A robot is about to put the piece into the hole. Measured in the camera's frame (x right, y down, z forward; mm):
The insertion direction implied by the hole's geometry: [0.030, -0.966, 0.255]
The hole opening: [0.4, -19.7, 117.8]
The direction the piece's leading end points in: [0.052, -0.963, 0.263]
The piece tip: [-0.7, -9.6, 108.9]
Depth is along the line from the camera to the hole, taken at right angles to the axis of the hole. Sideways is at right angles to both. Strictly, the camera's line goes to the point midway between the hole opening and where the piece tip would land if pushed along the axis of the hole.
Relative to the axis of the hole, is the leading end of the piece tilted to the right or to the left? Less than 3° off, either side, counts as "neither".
neither

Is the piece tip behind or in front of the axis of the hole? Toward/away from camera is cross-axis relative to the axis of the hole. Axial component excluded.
In front

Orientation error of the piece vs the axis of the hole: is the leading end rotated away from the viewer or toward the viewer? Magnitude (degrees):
0°

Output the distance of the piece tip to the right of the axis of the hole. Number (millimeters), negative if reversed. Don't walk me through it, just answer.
-1
